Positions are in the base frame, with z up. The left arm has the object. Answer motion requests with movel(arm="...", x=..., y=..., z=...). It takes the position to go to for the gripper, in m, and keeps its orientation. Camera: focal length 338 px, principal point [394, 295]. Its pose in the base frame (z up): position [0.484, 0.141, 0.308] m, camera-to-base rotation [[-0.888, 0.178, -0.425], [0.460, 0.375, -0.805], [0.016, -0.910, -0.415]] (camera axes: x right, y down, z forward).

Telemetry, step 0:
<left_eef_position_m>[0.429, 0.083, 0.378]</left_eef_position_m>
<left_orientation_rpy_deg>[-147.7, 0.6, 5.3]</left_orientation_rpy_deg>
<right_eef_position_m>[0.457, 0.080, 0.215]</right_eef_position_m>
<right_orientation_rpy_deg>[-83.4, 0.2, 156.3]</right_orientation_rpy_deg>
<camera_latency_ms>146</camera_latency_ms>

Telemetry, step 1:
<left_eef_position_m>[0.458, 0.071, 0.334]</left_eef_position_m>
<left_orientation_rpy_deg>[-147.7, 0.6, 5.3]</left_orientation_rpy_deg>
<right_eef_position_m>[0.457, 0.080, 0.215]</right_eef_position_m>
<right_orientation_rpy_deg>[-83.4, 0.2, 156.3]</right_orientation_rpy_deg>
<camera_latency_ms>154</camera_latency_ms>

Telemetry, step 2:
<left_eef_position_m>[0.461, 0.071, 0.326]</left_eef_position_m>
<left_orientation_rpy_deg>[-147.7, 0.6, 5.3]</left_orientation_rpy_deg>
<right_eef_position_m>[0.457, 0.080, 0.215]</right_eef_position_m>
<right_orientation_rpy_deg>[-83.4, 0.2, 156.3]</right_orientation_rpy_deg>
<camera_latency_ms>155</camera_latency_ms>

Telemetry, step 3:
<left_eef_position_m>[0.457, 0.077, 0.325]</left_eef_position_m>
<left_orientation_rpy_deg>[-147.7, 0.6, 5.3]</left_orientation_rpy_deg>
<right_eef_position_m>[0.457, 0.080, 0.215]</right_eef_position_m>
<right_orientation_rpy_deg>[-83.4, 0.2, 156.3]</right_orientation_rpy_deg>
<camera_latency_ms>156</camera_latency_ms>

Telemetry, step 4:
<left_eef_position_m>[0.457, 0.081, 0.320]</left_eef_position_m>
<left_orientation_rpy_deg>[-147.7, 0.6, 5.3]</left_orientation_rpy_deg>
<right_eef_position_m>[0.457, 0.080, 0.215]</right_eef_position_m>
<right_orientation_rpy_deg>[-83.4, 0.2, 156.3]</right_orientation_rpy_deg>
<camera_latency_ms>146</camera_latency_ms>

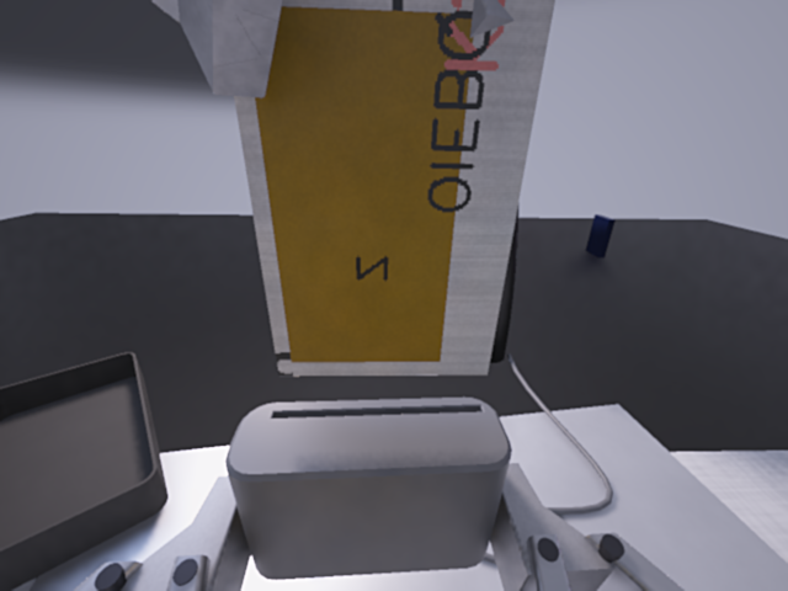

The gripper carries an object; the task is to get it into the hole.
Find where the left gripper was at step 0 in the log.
[0.429, 0.083, 0.378]

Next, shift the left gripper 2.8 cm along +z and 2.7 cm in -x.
movel(arm="left", x=0.430, y=0.081, z=0.348)

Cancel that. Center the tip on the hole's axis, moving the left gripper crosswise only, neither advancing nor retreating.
movel(arm="left", x=0.460, y=0.084, z=0.320)
